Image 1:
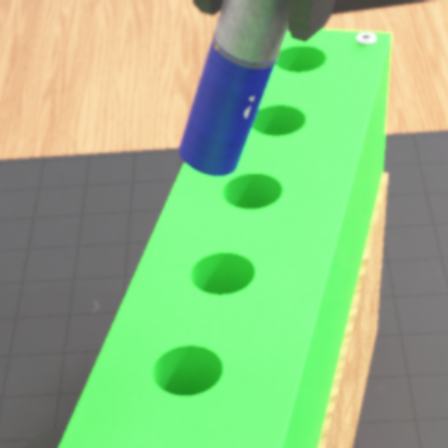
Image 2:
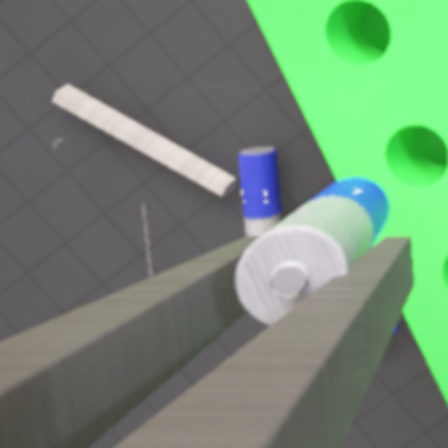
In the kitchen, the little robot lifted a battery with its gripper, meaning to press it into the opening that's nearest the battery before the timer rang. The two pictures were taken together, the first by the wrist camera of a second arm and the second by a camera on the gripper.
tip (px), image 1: [208, 158]
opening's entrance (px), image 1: [222, 273]
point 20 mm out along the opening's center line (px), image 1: [215, 185]
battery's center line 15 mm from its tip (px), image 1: [233, 81]
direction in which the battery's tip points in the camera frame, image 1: [-0.27, 0.58, 0.77]
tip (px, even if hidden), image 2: [354, 209]
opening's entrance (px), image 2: [417, 155]
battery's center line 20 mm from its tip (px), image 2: [332, 233]
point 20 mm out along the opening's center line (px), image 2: [371, 188]
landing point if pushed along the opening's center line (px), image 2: [418, 163]
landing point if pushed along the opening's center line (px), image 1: [218, 277]
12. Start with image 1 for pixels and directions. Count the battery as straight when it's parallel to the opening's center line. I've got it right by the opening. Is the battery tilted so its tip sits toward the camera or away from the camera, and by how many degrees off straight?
Tip away from the camera, 4°
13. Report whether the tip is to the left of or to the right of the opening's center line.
left
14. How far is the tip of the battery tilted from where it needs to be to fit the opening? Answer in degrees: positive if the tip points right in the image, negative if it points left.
-20°
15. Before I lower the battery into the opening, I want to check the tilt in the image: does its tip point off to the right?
No
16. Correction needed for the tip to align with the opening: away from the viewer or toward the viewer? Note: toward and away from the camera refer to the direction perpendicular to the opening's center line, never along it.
away
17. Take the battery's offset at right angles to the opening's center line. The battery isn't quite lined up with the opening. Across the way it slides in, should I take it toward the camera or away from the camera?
away
